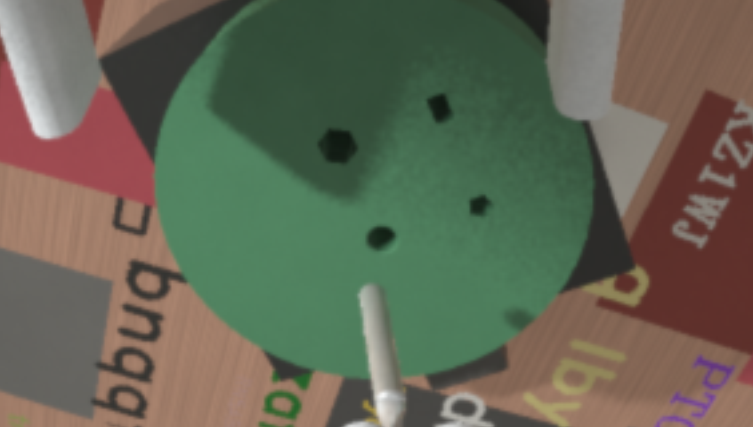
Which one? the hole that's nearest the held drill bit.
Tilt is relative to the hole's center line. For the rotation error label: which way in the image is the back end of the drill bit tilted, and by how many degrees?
Right, 9°
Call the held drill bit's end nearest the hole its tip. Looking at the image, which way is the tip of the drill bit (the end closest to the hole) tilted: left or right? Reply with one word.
left
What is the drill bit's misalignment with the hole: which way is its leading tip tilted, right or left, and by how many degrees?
Left, 9 degrees
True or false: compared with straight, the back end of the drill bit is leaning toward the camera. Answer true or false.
false
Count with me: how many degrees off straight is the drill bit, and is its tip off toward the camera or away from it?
4 degrees, toward the camera.
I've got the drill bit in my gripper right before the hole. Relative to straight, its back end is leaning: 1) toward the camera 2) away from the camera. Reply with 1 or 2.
2
